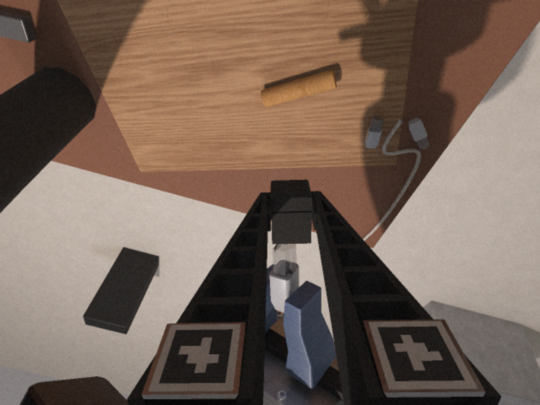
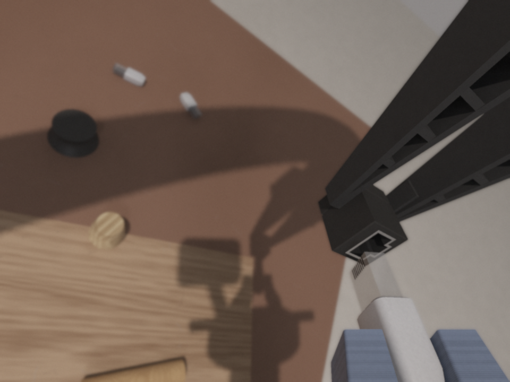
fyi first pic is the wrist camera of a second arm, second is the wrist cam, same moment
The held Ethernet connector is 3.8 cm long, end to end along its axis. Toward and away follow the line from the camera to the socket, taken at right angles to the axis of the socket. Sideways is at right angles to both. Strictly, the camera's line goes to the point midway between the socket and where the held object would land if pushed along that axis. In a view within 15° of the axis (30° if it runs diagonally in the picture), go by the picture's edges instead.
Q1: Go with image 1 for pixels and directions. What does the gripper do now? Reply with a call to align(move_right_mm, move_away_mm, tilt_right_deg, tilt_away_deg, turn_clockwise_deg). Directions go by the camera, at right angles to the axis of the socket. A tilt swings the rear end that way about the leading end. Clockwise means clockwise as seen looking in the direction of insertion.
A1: align(3.5, -1.6, 0, 0, 25)
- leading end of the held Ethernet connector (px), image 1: (283, 243)
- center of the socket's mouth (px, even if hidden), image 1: (290, 233)
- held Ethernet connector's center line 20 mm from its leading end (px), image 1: (284, 276)
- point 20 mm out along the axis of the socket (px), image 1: (291, 268)
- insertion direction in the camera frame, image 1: [-0.04, -0.89, -0.45]
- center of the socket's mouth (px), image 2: (370, 246)
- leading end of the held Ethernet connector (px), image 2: (365, 262)
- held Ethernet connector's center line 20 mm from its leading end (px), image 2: (389, 326)
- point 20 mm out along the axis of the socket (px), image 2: (393, 303)
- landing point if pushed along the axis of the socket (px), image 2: (359, 245)
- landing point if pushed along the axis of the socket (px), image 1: (283, 232)
